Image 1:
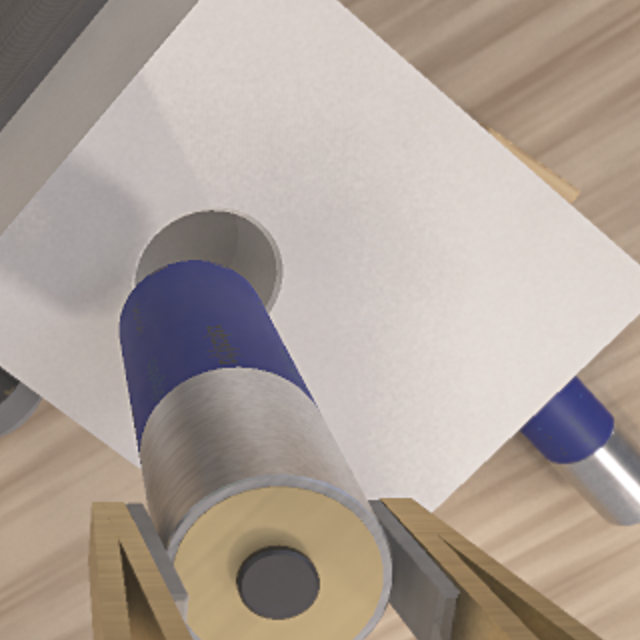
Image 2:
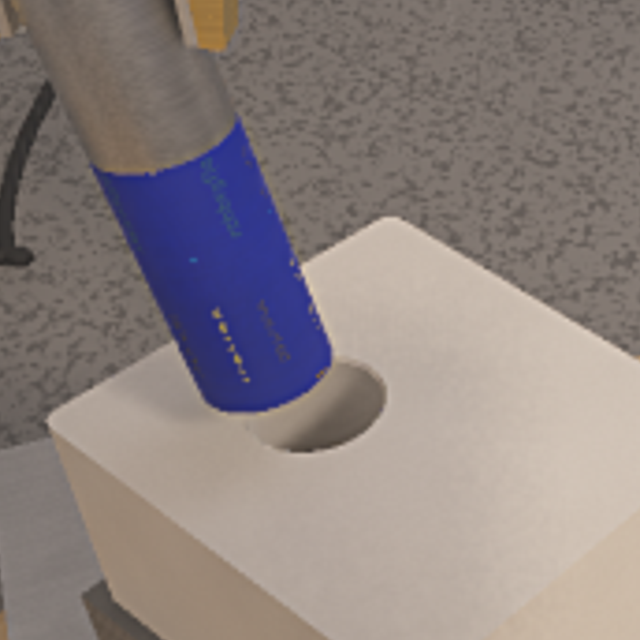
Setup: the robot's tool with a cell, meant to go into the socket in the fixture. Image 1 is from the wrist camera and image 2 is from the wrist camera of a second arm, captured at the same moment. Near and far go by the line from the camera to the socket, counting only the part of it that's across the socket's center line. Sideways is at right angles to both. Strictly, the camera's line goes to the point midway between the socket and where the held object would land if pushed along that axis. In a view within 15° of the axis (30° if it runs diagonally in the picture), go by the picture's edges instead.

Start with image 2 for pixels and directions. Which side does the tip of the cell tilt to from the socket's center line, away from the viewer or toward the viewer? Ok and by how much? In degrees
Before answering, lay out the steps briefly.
Tip at (267, 371)
50 mm back along its center line: (130, 61)
If it were straight, that would be at (193, 67)
The difference has a component of 20.0 px away from the viewer
At about 4.46 px/mm, that's 20.0 / 4.46 = 4.5 mm
Its rear end leans asin(4.5 / 50) = 5° that way, so its tip points toward the viewer
Final answer: toward, 5°
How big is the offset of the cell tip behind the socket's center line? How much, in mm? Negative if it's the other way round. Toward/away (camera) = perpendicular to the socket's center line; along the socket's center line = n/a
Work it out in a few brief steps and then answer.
Image 2: tip at (267, 371), socket at (315, 402)
Image 1: tip at (191, 327), socket at (207, 280)
Let g be the gap along the axis, d the offset away from image 2's camera, and s the offset to the right in image 2
s ≈ -5.2 mm
In image 2 it looks 5.6 mm out along the axis: 0.73 g + 0.68 d + 0.01 s = 5.6
In image 1 it looks 3.5 mm out along the axis: 0.41 g - 0.85 d + 0.32 s = 3.5
Solving: g = 9.2 mm, d = -1.6 mm
Final answer: -1.6
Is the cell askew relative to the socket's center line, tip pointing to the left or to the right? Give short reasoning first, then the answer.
Tip at (267, 371)
50 mm back along its center line: (130, 61)
If it were straight, that would be at (193, 67)
The difference has a component of 60.4 px to the left
At about 9.0 px/mm, that's 60.4 / 9.0 = 6.7 mm
Its rear end leans asin(6.7 / 50) = 8° that way, so its tip points to the right
Final answer: right
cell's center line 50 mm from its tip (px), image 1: (249, 498)
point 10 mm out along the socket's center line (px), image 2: (303, 351)
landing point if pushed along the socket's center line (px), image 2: (279, 418)
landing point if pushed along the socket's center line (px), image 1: (173, 303)
